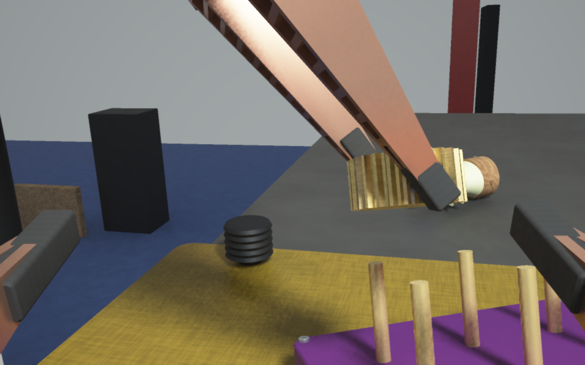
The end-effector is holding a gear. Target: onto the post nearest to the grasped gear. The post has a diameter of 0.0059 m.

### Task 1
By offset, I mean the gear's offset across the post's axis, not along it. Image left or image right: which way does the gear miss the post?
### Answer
Image left
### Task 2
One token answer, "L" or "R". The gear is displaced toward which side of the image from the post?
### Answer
L
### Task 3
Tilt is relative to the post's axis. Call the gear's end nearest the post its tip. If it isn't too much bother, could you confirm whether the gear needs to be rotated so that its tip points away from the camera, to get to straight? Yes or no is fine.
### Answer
Yes
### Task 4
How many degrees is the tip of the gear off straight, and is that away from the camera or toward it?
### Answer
7°, toward the camera
